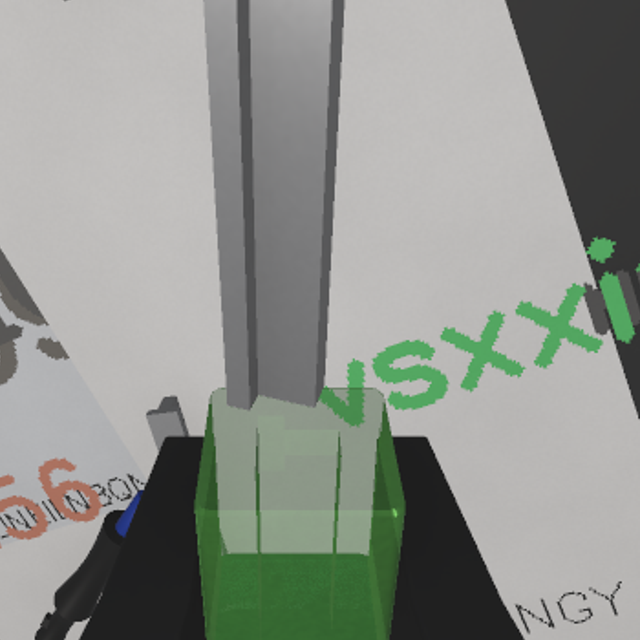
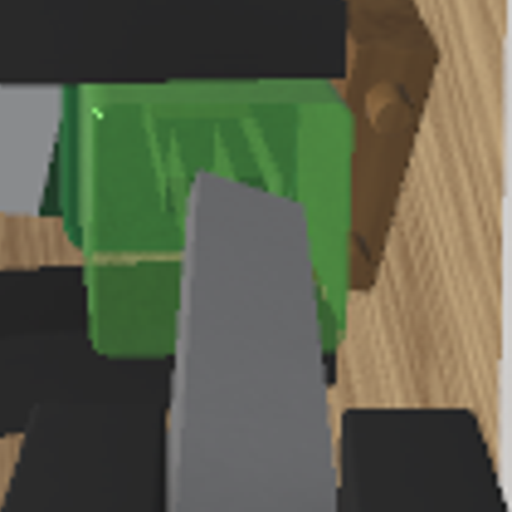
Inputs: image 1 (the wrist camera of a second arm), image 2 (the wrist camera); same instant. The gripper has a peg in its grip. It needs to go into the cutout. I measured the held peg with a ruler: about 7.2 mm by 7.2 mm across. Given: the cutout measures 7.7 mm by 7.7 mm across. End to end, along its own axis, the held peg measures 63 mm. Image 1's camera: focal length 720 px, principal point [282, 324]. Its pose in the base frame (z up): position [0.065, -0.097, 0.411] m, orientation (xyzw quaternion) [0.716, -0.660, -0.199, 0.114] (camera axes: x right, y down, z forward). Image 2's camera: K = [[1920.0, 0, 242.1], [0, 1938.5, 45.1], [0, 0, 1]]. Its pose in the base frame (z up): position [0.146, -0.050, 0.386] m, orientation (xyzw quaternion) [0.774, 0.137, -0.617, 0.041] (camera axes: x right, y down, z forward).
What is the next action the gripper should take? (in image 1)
Tilt the peg's tail end 6° away from the camera, pivoting on its tip. Twist it 18° counterclockwise, as seen from its tail end. Move the peg 1.7 mm right. Then slide it straight in.
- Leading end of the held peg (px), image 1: [280, 387]
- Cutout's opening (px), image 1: [298, 442]
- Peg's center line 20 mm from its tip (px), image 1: [280, 179]
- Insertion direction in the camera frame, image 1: [0.00, 0.85, 0.52]
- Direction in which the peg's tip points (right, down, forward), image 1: [0.00, 0.80, 0.61]
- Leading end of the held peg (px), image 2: [233, 237]
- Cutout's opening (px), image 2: [222, 232]
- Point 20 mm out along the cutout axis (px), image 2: [255, 340]
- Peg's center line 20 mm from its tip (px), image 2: [232, 354]
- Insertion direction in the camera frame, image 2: [-0.11, -0.21, 0.97]
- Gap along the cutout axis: 6.2 mm
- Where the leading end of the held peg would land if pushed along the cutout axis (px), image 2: [223, 209]
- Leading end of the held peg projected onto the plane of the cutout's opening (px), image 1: [280, 441]

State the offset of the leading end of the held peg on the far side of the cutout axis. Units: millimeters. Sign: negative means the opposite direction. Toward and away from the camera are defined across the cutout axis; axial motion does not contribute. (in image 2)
-1.5

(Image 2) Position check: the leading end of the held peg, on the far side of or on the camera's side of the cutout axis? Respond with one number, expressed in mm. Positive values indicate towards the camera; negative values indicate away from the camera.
+1.5
